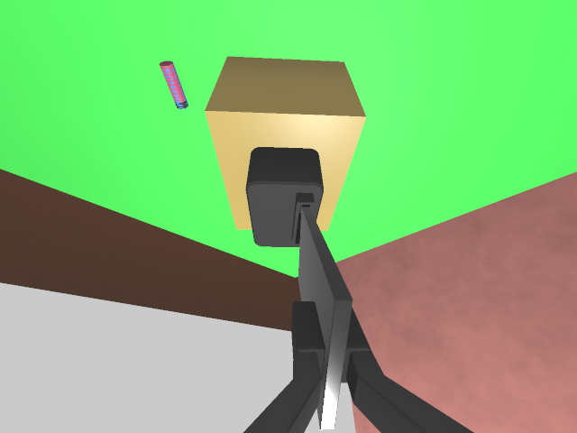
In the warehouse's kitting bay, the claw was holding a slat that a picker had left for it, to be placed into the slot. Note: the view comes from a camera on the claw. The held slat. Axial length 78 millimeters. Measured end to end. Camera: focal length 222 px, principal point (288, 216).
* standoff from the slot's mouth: 0.021 m
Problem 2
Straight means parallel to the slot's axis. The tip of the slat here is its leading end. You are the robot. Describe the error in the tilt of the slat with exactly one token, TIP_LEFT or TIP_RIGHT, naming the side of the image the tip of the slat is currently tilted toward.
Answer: TIP_LEFT
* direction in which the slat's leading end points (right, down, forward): [-0.04, -0.32, 0.95]
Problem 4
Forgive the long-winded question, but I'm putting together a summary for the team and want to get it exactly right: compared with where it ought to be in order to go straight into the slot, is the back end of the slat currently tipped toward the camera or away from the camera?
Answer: Toward
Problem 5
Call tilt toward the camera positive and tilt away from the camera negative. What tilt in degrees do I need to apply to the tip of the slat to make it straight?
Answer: +35°
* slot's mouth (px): (301, 226)
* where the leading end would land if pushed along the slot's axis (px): (301, 216)
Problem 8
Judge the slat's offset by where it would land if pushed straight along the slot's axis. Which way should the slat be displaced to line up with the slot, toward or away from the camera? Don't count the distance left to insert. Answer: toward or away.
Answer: away
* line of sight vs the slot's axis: 56°
